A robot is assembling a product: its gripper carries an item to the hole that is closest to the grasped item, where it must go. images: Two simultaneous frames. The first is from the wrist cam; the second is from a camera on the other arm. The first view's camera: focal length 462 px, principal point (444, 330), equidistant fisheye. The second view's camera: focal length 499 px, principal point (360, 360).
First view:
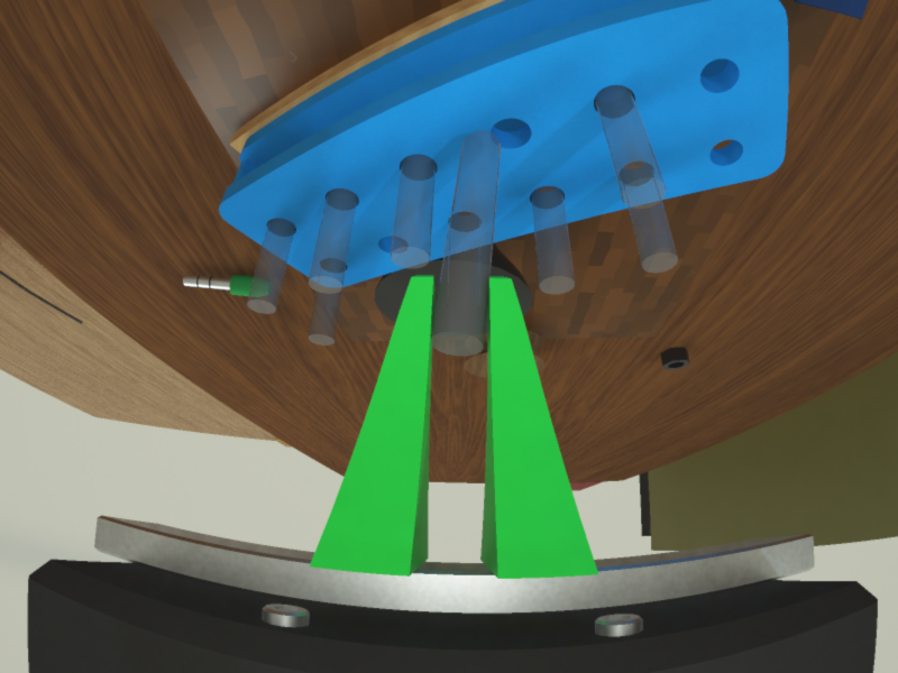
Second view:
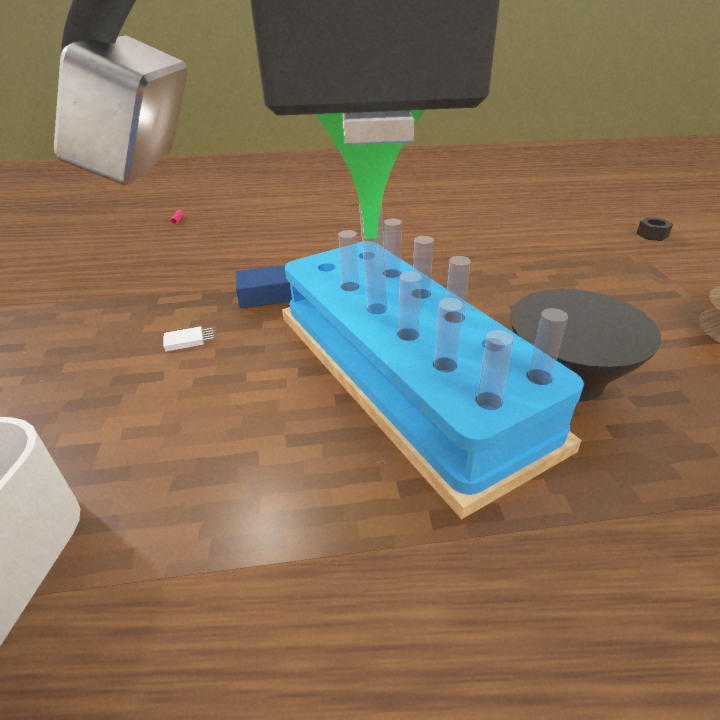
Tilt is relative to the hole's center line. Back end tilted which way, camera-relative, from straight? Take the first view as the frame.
Toward the camera.

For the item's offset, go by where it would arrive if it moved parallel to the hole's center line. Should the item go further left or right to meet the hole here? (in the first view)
right

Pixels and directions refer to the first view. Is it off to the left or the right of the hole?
left

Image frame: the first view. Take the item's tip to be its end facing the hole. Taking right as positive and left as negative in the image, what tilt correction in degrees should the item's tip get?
-5°

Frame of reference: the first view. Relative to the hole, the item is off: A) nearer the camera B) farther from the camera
A
